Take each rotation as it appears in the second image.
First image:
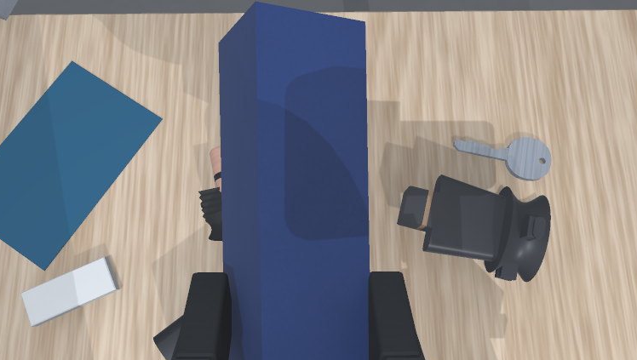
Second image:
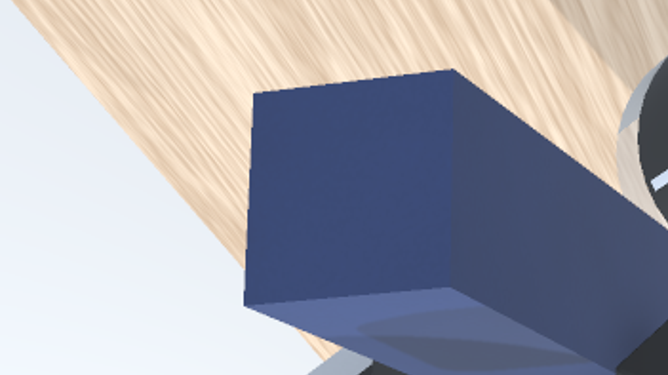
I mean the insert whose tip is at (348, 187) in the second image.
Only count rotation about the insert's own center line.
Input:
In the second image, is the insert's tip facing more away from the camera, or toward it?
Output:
Toward
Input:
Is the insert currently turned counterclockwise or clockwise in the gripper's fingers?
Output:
Counterclockwise
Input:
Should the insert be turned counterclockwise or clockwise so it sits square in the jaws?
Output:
Clockwise
